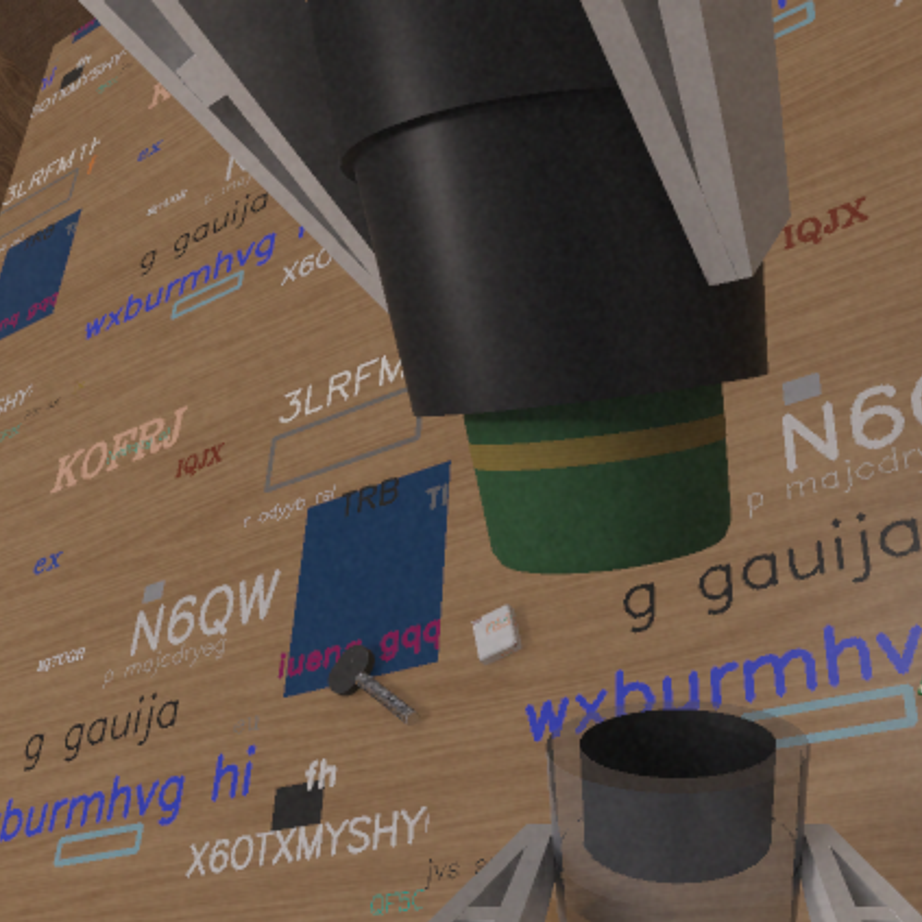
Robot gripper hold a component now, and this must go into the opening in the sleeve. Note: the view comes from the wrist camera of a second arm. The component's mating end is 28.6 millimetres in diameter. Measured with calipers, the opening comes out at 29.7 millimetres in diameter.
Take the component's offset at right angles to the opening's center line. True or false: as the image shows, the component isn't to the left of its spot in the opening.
False
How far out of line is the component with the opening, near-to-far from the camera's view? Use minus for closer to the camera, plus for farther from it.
-13.2 mm
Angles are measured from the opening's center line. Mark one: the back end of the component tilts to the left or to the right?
left
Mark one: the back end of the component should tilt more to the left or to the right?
right
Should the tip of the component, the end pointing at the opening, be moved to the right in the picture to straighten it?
No
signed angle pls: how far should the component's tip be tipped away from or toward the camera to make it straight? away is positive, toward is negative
-5°
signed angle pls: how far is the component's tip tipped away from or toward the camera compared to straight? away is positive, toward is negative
+5°
